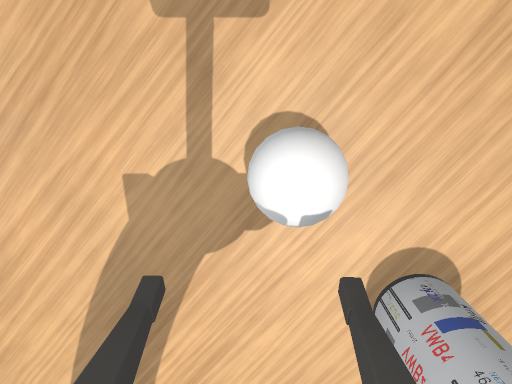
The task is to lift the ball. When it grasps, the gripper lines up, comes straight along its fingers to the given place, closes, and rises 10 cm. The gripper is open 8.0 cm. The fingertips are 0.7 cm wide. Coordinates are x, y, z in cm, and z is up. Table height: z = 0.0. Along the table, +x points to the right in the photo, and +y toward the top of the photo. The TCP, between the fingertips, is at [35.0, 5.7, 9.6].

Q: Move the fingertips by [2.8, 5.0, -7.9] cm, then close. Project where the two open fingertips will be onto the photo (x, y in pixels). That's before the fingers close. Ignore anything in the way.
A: [237, 153] and [360, 153]

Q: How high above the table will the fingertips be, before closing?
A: 1.7 cm

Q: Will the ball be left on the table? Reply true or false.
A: false

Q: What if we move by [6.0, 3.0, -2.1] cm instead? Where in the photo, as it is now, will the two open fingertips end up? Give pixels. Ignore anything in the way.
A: [292, 208] and [456, 208]

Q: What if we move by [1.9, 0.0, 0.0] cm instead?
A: [205, 283] and [380, 285]

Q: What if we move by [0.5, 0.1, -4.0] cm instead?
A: [192, 246] and [331, 247]
